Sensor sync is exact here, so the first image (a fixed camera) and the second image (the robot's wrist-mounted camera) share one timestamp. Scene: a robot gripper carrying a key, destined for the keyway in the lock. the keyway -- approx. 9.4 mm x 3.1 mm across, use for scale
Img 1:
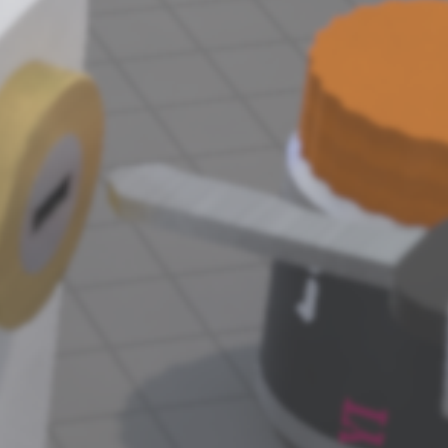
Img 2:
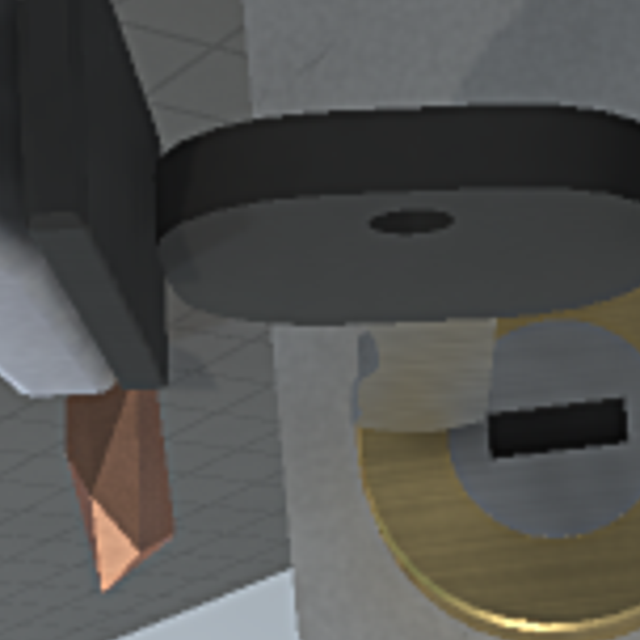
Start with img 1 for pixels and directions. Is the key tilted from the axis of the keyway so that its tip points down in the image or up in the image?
down

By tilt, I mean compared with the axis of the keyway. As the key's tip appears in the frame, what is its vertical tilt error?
Tip tilted down

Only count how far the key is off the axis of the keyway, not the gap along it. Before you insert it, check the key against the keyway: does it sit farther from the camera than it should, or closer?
Farther

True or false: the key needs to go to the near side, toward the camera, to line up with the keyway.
True

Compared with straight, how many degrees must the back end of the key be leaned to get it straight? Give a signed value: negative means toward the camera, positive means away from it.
+7°

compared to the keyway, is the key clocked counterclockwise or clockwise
clockwise
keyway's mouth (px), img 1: (50, 204)
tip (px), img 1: (113, 183)
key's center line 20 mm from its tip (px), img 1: (292, 228)
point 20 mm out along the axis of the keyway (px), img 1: (235, 260)
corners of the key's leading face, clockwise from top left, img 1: (107, 177), (119, 167), (118, 190), (106, 200)
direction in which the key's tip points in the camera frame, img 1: [-0.81, -0.22, 0.54]
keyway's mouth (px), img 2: (557, 428)
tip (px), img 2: (417, 411)
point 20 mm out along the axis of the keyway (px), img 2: (545, 332)
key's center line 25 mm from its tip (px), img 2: (415, 323)
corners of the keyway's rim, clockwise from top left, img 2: (485, 414), (624, 396), (629, 442), (490, 459)
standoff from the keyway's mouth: 3.1 mm
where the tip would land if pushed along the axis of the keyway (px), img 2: (422, 425)
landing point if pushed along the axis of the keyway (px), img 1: (85, 175)

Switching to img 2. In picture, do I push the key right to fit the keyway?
Yes

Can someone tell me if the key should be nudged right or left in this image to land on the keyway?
It should be nudged right.

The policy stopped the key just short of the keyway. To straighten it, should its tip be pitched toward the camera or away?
Its tip should be pitched toward the camera.

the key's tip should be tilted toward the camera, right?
yes
